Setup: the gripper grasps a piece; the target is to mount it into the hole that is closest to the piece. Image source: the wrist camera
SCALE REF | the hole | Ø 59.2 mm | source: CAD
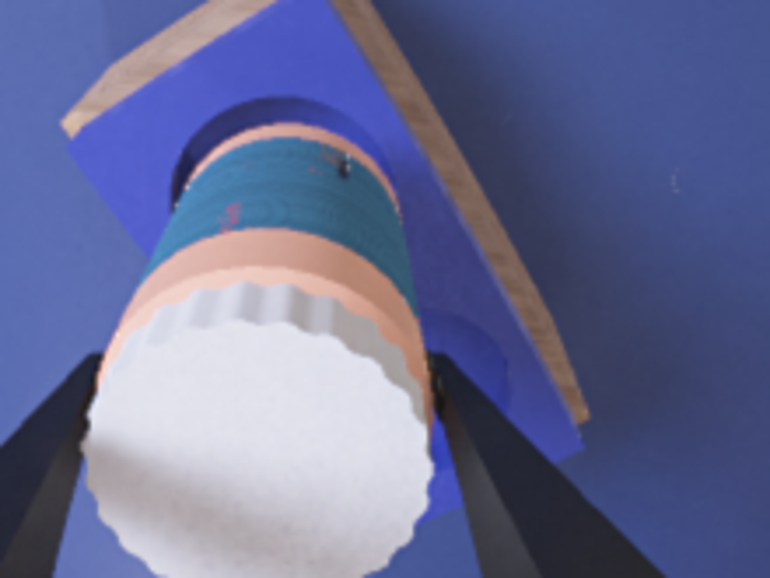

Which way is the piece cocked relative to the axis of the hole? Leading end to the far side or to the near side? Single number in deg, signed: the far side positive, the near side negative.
3
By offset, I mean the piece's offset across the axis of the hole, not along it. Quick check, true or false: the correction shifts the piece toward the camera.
False
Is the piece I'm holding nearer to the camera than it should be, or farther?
It's nearer than it should be.
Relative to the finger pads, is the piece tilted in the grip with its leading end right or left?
Right
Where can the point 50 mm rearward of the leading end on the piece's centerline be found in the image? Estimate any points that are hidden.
(276,327)
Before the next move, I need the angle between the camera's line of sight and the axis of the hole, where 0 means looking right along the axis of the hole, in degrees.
23°
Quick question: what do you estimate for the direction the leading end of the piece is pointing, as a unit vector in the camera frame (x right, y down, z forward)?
[0.07, -0.44, 0.89]
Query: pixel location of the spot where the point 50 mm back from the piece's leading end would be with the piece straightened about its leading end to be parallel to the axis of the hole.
(277,341)
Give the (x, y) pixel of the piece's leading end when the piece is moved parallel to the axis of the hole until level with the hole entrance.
(293,193)
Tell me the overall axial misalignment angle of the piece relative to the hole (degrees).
3°
